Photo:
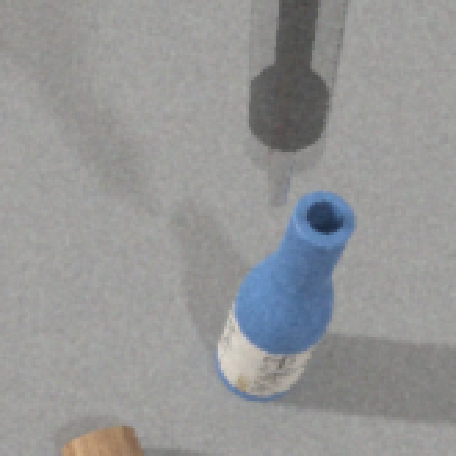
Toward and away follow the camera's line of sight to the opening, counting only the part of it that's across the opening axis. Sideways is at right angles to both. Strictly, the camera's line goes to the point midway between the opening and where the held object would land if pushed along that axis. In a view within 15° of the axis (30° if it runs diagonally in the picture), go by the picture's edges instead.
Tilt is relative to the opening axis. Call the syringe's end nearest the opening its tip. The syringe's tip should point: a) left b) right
a
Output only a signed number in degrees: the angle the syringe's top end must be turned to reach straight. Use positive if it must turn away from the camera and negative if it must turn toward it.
3.5
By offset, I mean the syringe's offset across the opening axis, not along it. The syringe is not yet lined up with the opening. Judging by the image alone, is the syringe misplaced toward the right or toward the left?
Toward the left
